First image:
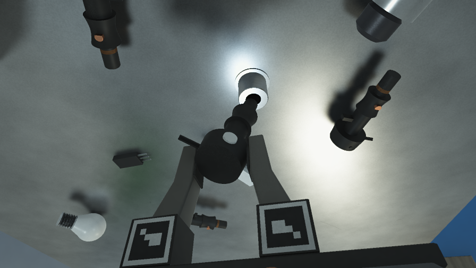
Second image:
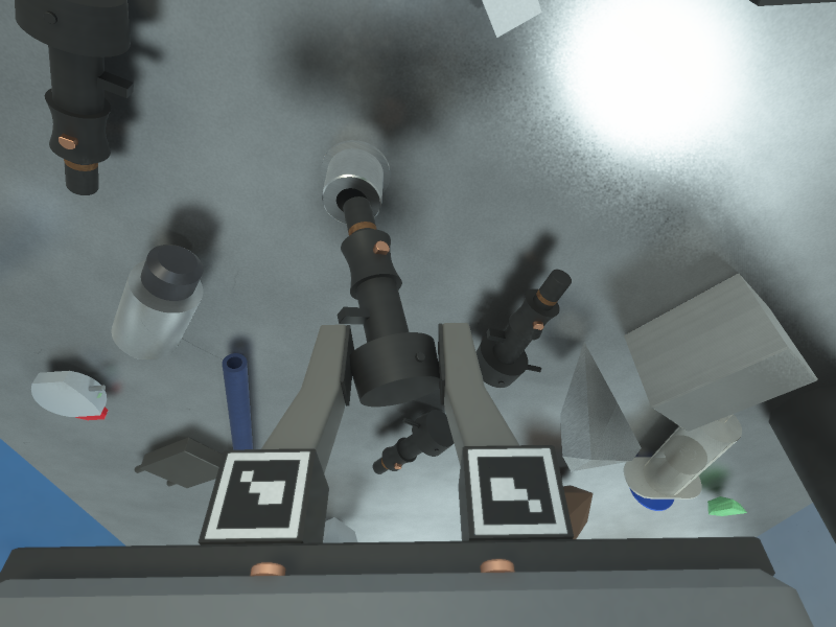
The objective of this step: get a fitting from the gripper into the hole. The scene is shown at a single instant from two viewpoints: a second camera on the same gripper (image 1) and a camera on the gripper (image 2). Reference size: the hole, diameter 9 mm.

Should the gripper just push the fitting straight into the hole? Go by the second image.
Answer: Not yet. Swing the fitting's rear end 17° left and 14° to the near side, pivoting on its tip. Shift the fitting 1.5 mm left and 1.1 mm to the far side. Then push it straight in.
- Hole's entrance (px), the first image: (253, 99)
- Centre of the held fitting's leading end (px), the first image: (250, 104)
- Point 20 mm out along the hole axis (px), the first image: (255, 124)
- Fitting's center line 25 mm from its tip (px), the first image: (238, 126)
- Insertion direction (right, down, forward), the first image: [-0.01, -0.73, 0.68]
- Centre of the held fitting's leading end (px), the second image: (356, 205)
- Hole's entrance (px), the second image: (351, 201)
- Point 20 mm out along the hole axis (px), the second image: (345, 246)
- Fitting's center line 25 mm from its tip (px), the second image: (374, 280)
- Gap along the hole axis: 2.9 mm
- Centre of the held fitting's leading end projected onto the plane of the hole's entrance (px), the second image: (357, 199)
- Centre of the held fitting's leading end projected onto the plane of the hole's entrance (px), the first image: (250, 100)
